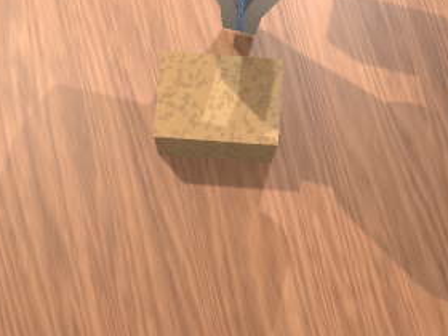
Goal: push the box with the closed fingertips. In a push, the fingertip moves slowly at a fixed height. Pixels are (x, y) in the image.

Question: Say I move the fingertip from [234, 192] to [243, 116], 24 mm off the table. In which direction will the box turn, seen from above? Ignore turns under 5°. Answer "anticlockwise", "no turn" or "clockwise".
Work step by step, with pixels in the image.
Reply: In the image, it goes mostly up.
The center of mass is at [218, 108]. Projected to the push's height, it's at [218, 100].
The push's line passes right of the center of mass.
Pushing up, right of the center of mass, turns it counterclockwise.
Answer: anticlockwise
